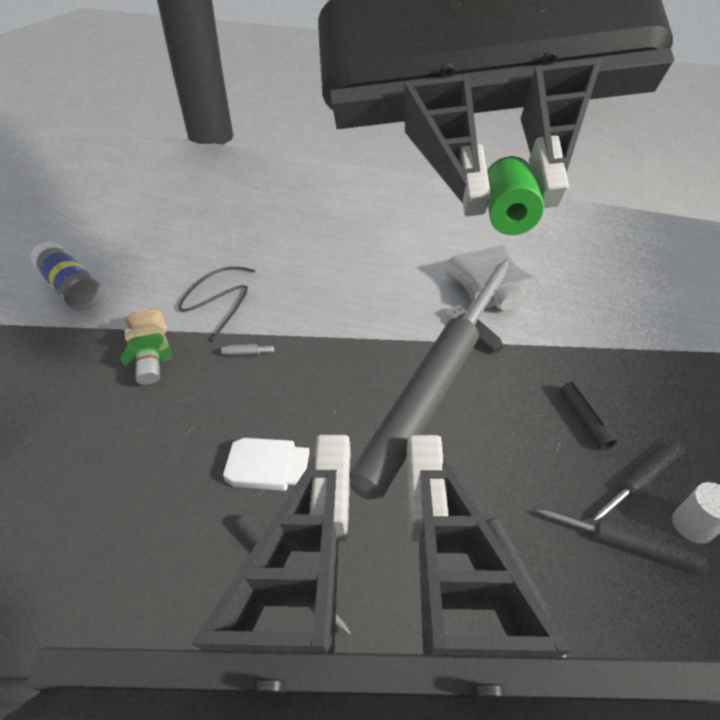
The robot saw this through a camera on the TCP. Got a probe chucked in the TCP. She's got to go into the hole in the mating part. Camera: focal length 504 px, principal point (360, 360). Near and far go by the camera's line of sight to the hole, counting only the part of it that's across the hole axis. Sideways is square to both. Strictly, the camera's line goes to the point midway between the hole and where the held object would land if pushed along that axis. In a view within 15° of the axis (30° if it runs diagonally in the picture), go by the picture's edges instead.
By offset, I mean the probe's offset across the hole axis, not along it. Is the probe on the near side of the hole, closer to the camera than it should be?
No
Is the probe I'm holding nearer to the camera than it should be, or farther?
It's farther than it should be.
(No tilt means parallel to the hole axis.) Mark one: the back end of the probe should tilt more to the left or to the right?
right
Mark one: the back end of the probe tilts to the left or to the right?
left
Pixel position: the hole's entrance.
(516, 212)
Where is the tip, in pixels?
(507, 258)
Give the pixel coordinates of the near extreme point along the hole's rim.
(514, 203)
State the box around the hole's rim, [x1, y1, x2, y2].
[505, 202, 527, 221]
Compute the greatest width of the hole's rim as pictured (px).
22
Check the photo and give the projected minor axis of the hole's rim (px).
18
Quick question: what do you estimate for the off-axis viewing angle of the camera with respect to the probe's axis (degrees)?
43
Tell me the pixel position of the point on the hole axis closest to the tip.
(523, 239)
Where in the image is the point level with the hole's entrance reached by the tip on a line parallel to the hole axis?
(502, 231)
